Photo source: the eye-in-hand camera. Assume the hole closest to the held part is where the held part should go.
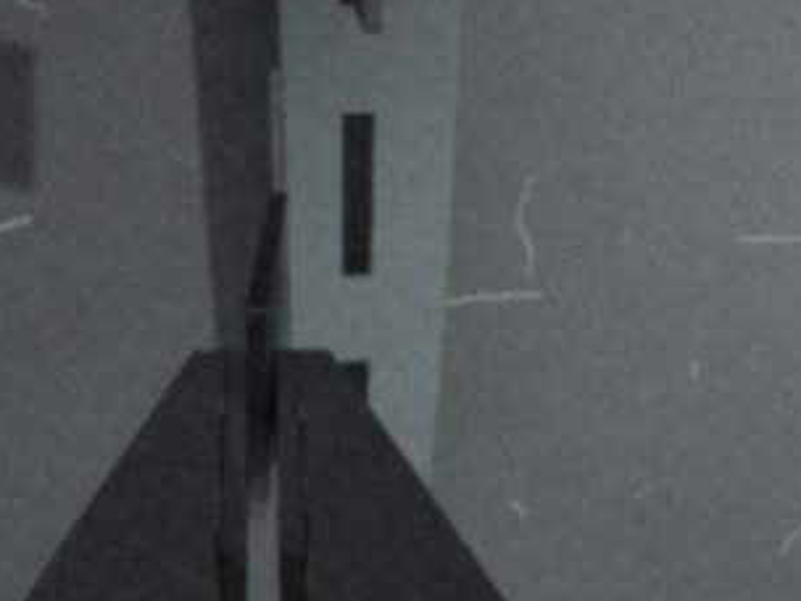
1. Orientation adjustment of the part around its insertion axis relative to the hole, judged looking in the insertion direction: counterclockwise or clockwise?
counterclockwise
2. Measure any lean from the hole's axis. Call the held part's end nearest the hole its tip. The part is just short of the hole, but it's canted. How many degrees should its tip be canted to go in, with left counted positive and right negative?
+4°
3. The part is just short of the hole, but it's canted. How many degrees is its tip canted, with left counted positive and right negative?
-4°
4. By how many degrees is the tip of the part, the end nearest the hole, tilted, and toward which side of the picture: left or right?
4° to the right
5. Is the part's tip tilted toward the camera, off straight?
No.
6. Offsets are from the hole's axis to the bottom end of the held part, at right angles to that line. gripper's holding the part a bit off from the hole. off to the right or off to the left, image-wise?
to the left
